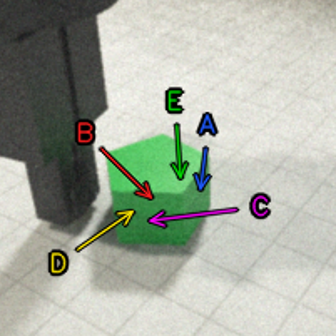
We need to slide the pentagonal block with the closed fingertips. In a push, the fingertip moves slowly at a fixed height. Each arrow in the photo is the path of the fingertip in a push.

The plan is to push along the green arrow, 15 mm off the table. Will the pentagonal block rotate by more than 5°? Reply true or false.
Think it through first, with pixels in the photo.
The push goes from (176, 125) to (180, 177).
In the photo, it goes mostly down.
The center of mass is at (156, 190).
The push's line passes right of the center of mass.
Pushing down, right of the center of mass, turns it clockwise.
Answer: true
